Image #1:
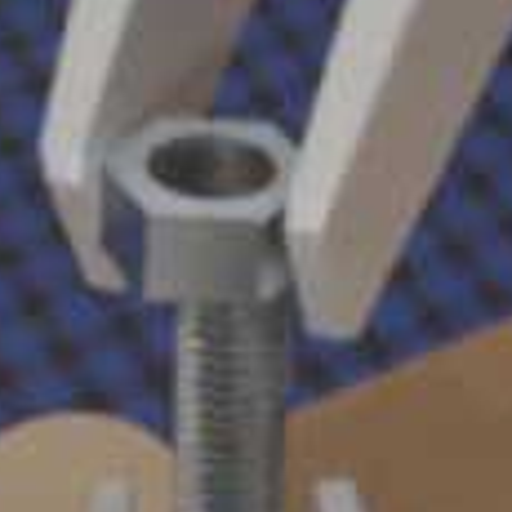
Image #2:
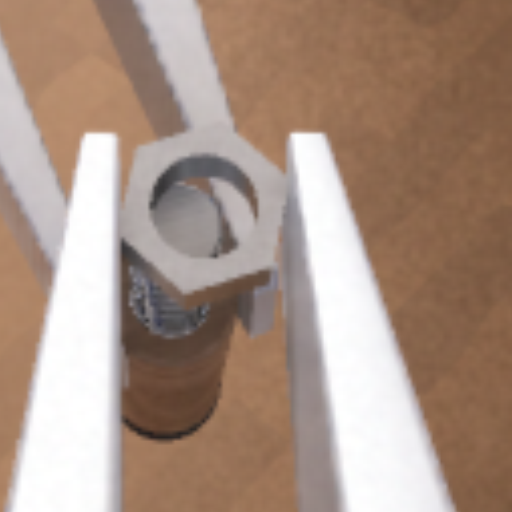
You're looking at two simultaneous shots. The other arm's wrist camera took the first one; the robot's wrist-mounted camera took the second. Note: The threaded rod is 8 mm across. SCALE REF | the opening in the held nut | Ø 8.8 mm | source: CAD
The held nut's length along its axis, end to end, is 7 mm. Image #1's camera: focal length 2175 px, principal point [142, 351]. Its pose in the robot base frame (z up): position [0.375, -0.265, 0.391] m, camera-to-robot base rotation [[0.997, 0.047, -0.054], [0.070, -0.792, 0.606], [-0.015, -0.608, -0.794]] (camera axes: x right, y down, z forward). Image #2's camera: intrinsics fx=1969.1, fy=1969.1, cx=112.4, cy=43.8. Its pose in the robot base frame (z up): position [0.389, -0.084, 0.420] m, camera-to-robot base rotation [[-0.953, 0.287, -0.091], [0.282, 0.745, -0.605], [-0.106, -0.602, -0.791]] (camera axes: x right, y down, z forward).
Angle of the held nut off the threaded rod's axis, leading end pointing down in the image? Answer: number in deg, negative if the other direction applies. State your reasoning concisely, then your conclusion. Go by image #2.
Leading end at [203, 226]
10 mm back along its center line: [204, 195]
If it were straight, that would be at [207, 195]
The difference has a component of 0.0 px up in the image
At about 12.19 px/mm, that's 0.0 / 12.19 = 0.0 mm
Its back end leans asin(0.0 / 10) = 0° that way
So: 0
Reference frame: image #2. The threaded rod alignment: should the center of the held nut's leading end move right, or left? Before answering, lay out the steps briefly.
Leading end at [203, 226], threaded rod at [177, 226]
Gap along the axis ≈ 0.3 mm
Pushed straight on, it lands at [203, 227]
Its miss has a component of 25.6 px right
Scale that way ≈ 11.85 px/mm
Offset = 25.6 / 11.85 = 2.2 mm
So: Left
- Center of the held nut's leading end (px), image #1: [206, 254]
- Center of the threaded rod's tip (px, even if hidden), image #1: [236, 265]
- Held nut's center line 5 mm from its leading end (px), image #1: [210, 190]
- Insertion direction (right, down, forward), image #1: [-0.01, 0.83, 0.56]
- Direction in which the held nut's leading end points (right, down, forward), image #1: [-0.03, 0.82, 0.56]
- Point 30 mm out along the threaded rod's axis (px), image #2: [186, 121]
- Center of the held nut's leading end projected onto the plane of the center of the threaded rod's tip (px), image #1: [206, 258]
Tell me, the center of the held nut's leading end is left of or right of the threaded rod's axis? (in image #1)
Left
